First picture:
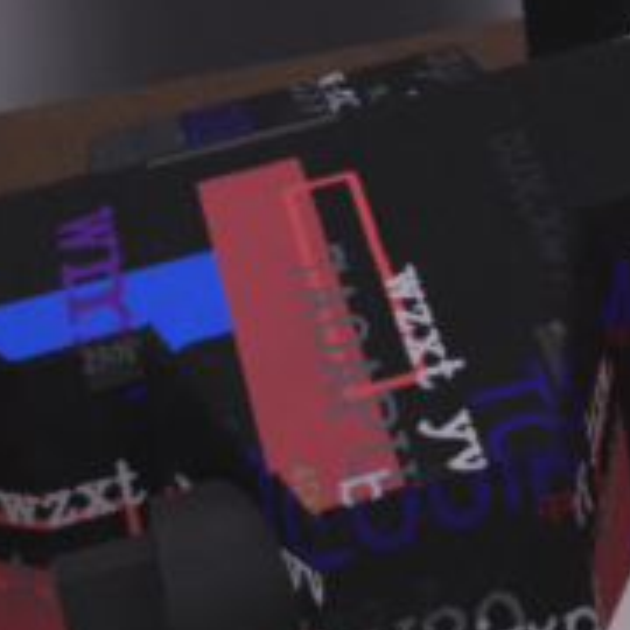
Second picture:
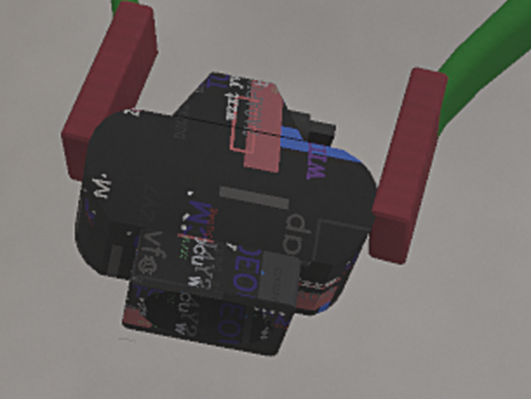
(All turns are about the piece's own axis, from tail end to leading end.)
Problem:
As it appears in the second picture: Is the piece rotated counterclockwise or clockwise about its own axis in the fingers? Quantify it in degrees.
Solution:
11 deg clockwise
